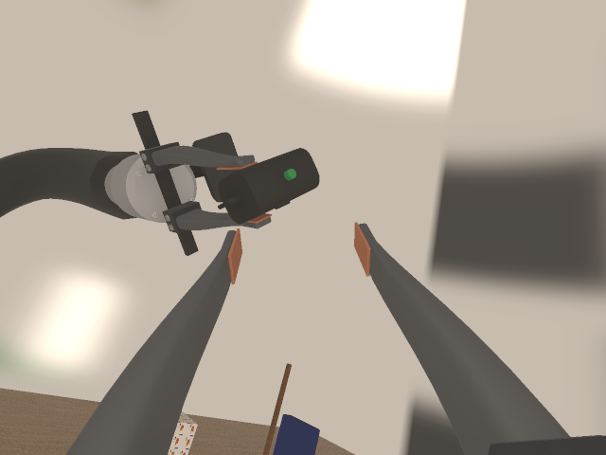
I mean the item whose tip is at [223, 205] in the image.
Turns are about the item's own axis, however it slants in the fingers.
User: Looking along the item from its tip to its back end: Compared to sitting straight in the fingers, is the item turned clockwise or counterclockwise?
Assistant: Counterclockwise
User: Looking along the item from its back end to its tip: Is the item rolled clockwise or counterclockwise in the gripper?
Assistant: Clockwise
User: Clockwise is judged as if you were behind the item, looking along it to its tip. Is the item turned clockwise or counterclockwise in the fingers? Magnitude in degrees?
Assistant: 18° clockwise
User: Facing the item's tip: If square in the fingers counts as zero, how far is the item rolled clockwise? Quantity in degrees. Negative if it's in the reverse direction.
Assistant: -18
